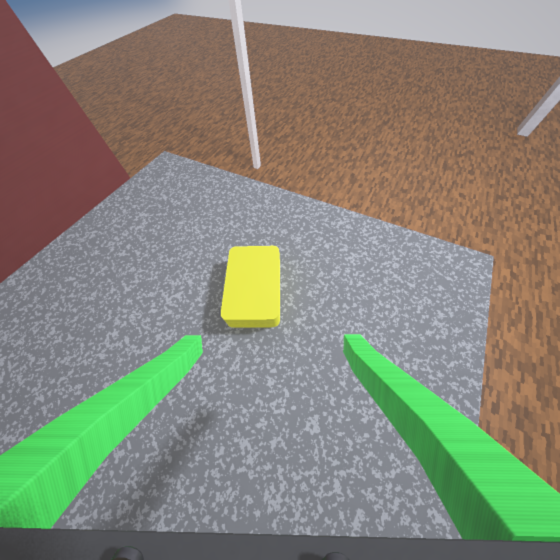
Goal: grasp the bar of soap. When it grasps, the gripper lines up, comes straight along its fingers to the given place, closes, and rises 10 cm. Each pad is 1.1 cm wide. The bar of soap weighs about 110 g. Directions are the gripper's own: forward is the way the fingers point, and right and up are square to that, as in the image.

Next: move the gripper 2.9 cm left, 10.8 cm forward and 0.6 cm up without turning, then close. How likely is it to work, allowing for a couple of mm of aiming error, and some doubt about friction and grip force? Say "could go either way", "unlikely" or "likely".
could go either way

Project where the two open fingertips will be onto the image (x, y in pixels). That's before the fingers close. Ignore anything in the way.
[212, 291] and [290, 290]

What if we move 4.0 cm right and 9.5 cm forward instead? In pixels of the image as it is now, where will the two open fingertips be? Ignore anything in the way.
[276, 299] and [360, 298]

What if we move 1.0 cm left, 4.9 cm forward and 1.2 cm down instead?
[213, 329] and [315, 329]
